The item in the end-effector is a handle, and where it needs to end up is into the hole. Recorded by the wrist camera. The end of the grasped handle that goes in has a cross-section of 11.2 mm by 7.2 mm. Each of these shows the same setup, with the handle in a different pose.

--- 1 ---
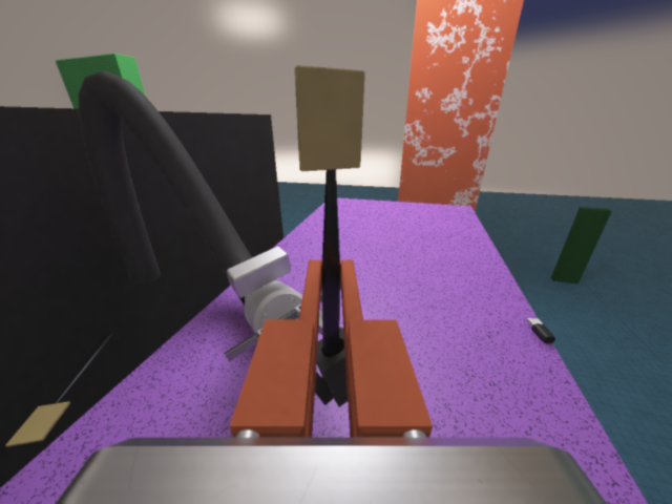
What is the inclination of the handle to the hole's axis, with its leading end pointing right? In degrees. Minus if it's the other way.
-14.5
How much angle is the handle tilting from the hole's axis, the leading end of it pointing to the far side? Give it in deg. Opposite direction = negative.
-2.9
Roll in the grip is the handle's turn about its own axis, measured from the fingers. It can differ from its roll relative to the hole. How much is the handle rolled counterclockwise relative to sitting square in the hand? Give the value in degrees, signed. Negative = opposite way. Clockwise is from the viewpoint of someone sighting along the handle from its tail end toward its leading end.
22.2
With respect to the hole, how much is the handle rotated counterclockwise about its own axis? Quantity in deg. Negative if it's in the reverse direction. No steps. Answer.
-5.8
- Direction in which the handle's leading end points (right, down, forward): [0.00, 0.91, 0.42]

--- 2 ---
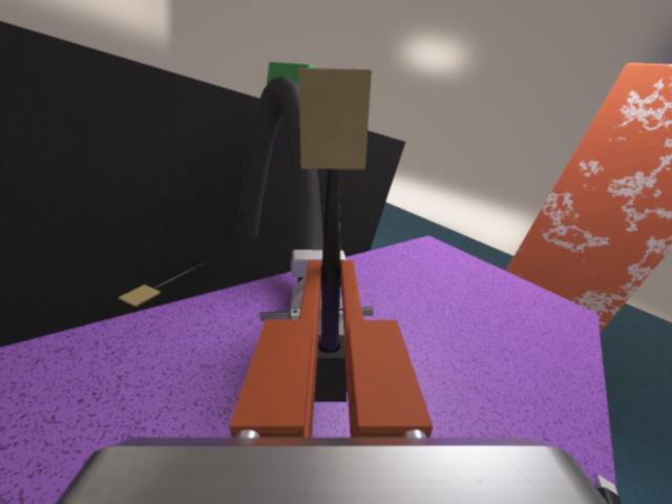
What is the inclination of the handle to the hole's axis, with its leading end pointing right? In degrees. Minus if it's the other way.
-1.0
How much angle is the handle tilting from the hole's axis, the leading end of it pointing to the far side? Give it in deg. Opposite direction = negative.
0.2
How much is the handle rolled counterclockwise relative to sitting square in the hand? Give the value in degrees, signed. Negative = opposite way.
0.9
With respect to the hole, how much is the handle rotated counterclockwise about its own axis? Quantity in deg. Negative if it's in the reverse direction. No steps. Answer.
0.9
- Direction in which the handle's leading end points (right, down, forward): [-0.02, 0.92, 0.40]

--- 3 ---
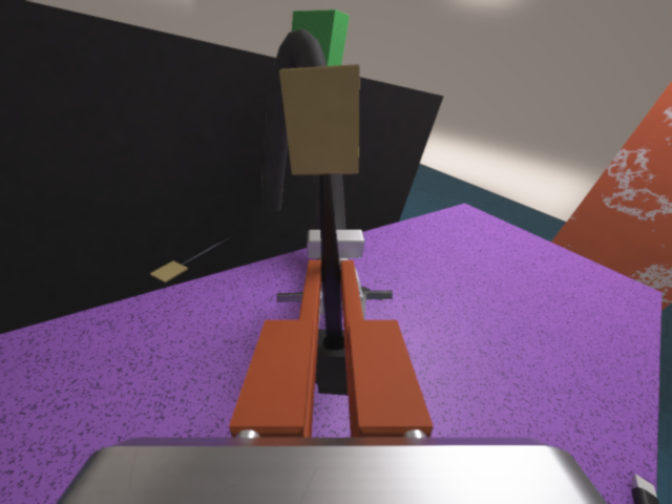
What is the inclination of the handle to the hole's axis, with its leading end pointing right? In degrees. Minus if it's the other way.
-0.6
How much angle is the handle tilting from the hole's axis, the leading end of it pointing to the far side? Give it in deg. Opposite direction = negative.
0.0
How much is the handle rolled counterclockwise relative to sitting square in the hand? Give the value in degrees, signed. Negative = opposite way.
-6.0
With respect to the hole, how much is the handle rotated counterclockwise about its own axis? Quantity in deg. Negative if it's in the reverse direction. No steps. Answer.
0.0
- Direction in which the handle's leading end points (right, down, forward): [0.05, 0.86, 0.51]

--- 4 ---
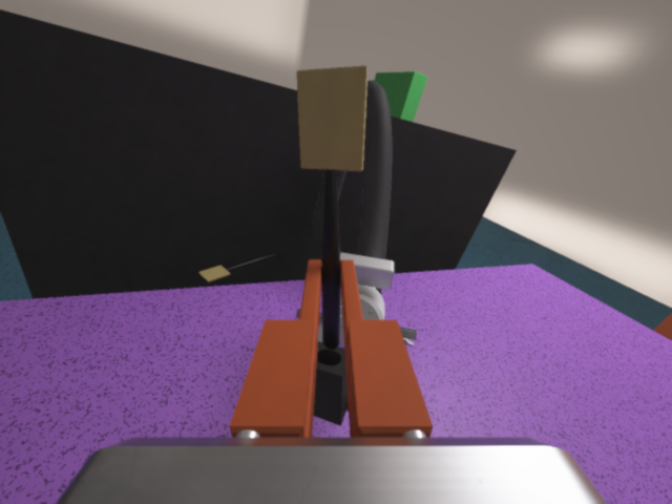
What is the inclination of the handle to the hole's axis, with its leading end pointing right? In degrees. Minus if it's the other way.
0.3
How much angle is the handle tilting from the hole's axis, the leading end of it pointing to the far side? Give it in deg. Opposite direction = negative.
3.1
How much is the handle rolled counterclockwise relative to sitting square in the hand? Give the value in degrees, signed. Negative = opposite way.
-19.4
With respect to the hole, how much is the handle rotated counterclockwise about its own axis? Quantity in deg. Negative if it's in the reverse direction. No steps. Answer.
1.2
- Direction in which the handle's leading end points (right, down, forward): [0.00, 0.91, 0.42]

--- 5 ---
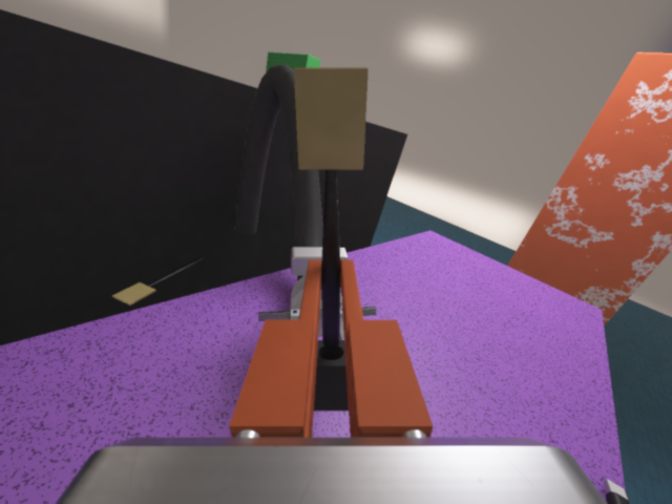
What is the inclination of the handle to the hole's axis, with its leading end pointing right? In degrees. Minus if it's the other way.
0.0
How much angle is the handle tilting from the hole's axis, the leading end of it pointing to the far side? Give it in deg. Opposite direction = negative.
0.0
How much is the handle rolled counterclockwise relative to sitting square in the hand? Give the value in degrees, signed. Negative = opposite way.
0.0
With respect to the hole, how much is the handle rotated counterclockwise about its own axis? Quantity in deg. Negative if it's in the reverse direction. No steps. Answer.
0.0
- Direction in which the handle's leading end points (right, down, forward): [0.00, 0.91, 0.42]

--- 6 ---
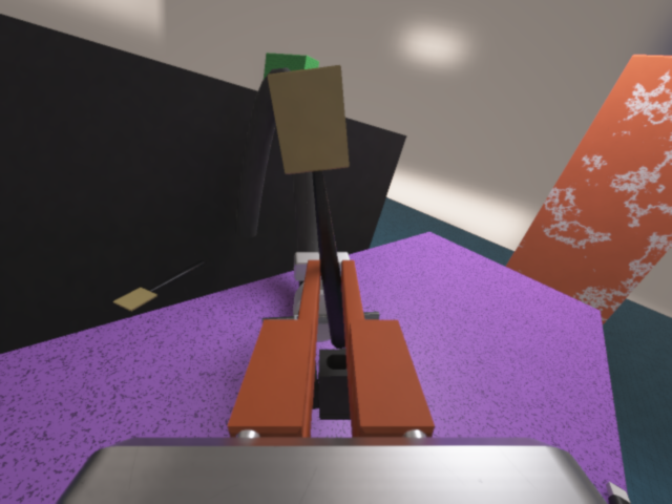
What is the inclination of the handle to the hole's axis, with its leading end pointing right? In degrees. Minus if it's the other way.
6.4
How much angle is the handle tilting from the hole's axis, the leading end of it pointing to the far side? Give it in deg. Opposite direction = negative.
0.6
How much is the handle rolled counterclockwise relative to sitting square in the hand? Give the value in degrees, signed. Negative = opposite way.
0.0
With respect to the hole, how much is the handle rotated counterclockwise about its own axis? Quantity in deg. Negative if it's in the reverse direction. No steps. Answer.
-0.5
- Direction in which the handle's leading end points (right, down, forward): [0.11, 0.90, 0.42]

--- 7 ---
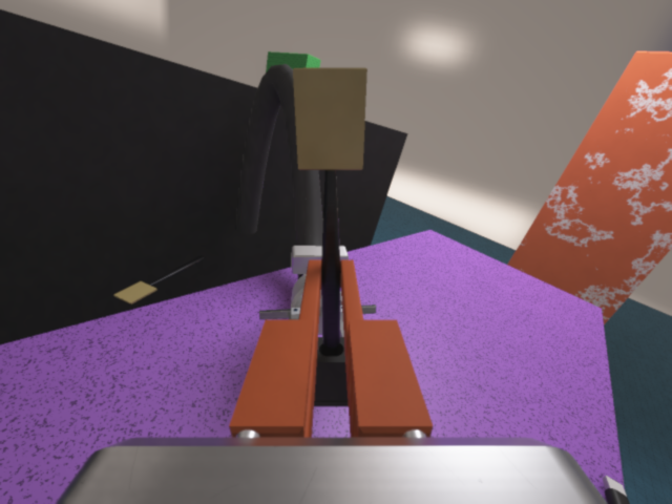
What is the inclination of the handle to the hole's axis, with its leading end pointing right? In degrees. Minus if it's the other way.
0.1
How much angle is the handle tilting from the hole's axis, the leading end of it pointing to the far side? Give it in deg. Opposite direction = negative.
0.1
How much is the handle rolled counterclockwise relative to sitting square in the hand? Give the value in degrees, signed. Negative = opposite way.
0.0
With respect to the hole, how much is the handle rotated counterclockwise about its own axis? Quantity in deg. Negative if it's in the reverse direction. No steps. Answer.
0.0
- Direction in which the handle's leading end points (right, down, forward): [0.00, 0.91, 0.42]

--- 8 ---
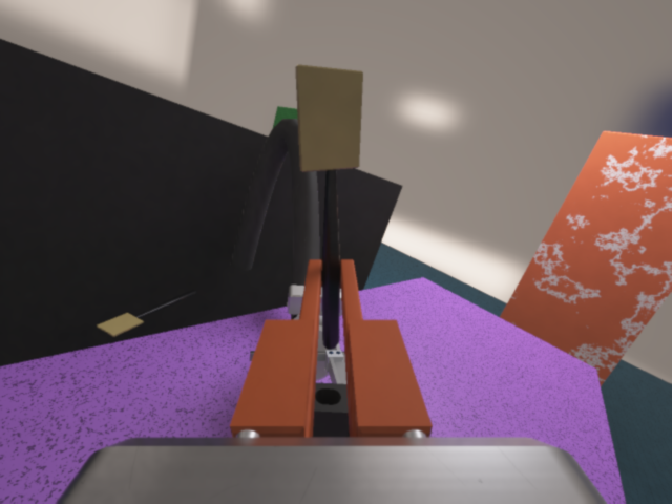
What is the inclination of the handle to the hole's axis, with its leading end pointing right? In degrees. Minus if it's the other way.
3.3
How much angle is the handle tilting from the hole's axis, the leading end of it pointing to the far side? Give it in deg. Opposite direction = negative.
9.3
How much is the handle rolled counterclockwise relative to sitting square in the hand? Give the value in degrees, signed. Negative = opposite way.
27.9
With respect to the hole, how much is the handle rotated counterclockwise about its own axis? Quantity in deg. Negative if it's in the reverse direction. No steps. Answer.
27.9
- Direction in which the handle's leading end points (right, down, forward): [0.00, 0.91, 0.42]
